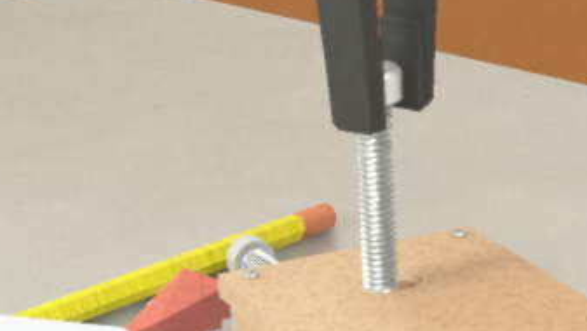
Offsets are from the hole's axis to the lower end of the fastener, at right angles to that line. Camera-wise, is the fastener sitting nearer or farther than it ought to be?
nearer
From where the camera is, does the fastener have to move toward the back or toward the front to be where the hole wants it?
back
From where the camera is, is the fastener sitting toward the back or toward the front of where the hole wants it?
front
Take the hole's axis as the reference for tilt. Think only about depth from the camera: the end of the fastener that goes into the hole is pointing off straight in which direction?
Away from the camera
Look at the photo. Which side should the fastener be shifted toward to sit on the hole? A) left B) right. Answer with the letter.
B
